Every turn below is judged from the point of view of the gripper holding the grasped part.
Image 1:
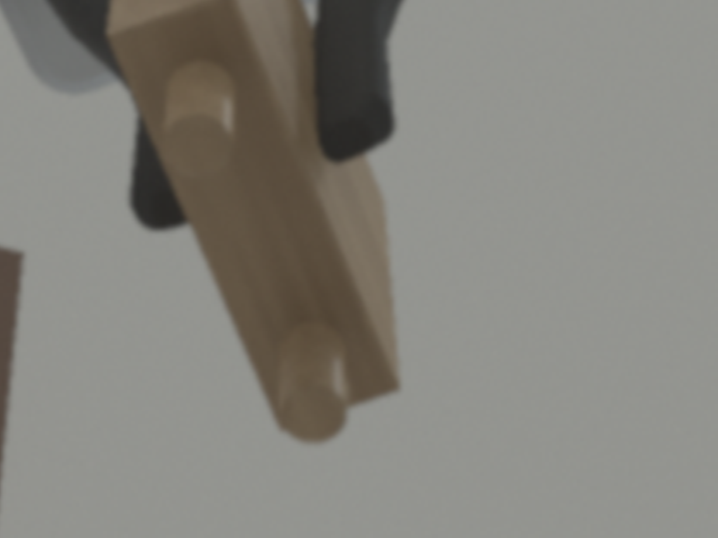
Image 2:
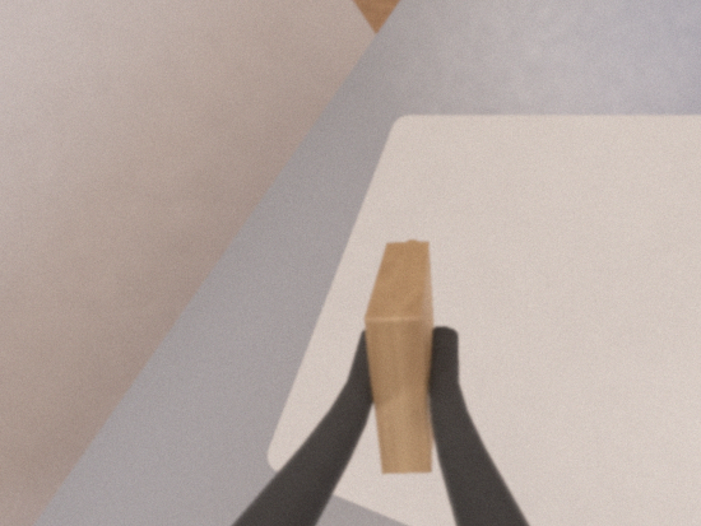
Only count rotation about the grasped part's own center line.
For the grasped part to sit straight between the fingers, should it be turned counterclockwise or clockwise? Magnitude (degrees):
2° clockwise

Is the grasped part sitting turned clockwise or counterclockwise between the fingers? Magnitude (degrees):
2° counterclockwise
